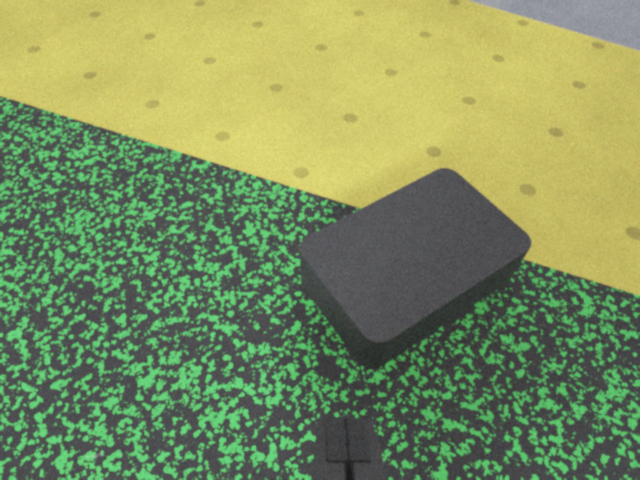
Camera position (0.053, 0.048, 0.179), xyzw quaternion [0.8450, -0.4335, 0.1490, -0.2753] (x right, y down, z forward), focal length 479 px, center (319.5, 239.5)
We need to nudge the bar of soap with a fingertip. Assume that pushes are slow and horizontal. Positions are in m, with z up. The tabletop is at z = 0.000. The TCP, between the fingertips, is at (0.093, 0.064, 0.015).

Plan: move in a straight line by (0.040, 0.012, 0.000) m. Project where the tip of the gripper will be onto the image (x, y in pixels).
(376, 324)

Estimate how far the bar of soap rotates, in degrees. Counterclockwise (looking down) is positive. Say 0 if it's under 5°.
0

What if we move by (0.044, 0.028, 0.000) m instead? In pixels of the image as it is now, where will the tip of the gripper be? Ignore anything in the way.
(346, 296)
